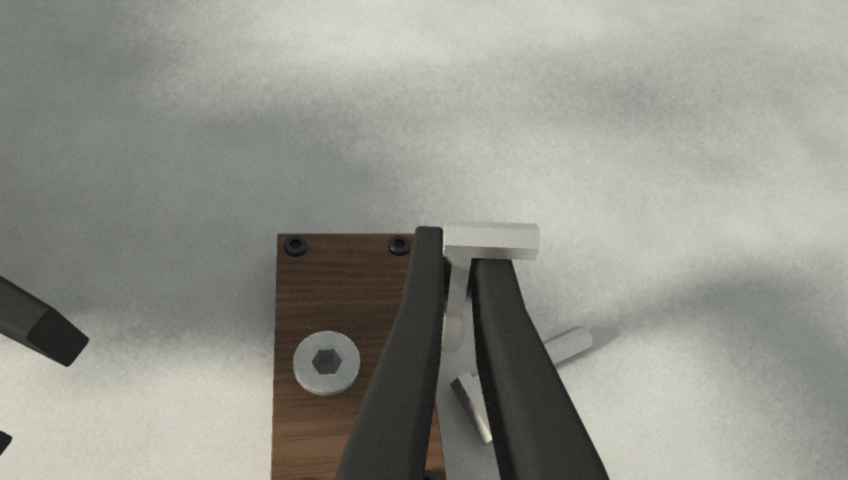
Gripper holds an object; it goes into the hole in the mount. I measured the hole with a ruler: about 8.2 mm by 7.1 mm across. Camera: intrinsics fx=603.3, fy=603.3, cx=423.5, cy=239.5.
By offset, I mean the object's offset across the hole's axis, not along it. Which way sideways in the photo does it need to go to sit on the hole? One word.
left

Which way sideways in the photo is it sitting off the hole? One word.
right

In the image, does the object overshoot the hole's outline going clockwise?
Yes.

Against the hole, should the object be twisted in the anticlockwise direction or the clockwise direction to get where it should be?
anticlockwise

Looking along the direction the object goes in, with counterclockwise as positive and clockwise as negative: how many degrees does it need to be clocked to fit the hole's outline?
9°

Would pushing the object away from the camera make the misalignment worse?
Yes

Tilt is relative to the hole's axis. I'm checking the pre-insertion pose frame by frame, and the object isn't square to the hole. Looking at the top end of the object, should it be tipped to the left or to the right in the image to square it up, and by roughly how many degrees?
To the right, about 8°
